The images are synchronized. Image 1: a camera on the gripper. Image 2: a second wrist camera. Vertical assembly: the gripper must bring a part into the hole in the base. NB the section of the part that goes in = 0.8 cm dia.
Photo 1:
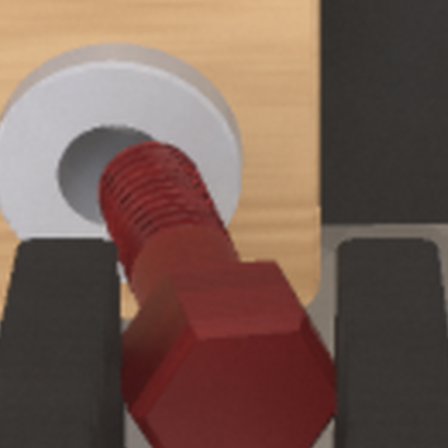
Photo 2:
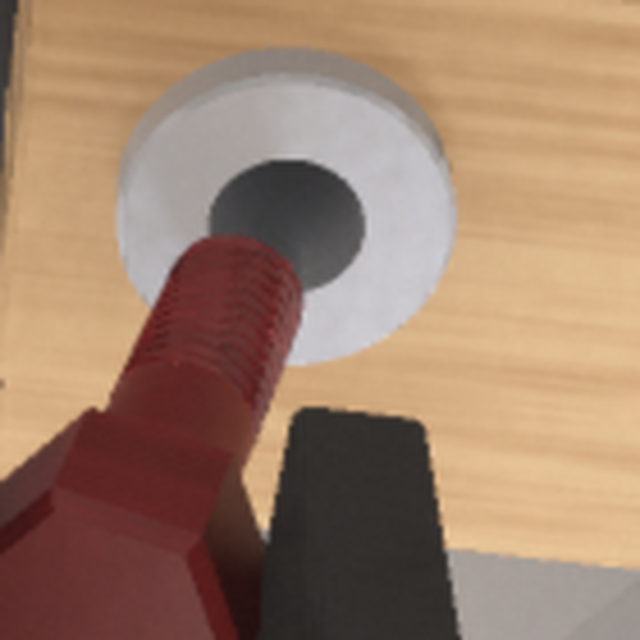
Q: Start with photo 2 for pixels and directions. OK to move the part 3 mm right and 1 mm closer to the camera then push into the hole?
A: Not yet. Tilt the part's rear end 14° right and 2° farther from the camera, pivoting on its tip. Then make that move, and slide it straight in.
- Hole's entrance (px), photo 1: [115, 176]
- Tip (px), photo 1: [147, 186]
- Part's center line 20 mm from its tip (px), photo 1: [206, 322]
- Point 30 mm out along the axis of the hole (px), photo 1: [84, 399]
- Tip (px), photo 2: [236, 292]
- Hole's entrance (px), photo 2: [286, 227]
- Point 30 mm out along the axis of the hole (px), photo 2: [319, 553]
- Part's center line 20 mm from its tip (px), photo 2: [151, 494]
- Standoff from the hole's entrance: 5 mm
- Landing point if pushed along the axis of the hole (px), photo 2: [233, 248]
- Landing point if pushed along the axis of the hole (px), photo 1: [150, 156]
